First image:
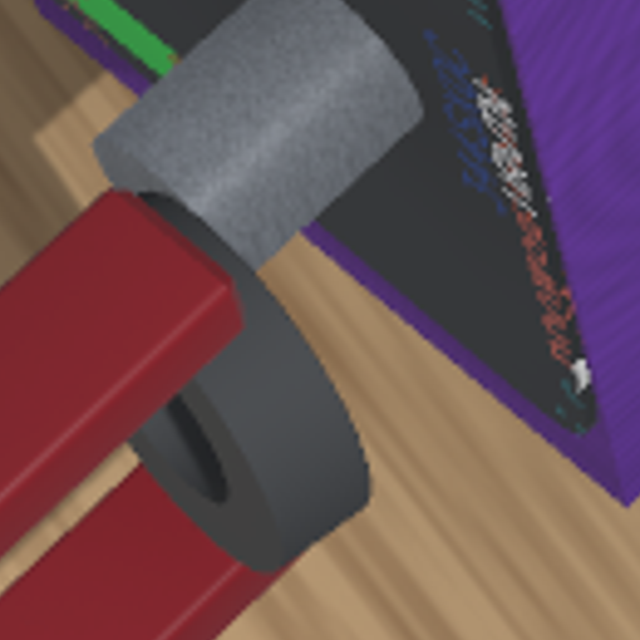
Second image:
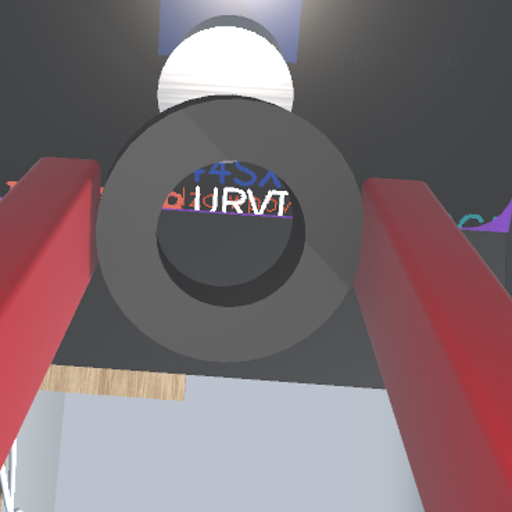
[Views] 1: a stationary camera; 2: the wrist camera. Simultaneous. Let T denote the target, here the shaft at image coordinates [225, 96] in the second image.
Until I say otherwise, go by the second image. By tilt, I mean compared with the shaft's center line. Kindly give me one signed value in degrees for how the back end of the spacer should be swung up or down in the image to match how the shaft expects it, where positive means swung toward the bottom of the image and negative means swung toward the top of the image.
+5°
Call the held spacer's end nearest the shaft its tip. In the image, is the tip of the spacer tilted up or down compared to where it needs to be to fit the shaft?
down
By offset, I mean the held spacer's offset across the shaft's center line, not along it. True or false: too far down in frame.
True
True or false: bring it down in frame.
False
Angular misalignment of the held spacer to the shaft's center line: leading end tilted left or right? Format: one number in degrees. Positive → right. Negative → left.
-6
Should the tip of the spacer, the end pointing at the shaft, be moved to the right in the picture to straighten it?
Yes
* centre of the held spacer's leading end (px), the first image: (252, 351)
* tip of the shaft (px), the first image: (164, 215)
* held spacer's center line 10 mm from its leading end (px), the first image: (182, 399)
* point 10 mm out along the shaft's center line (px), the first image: (102, 272)
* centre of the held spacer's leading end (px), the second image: (224, 220)
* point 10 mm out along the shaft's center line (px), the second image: (223, 105)
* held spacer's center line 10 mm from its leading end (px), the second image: (229, 231)
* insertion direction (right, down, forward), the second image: [0.06, -0.33, 0.94]
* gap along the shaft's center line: 6 mm
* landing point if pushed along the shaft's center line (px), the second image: (224, 211)
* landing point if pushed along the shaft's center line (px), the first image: (288, 317)
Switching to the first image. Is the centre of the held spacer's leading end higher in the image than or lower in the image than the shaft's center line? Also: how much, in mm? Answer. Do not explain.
lower, 18 mm
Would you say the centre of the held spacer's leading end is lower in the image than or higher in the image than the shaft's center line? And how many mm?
lower, 18 mm
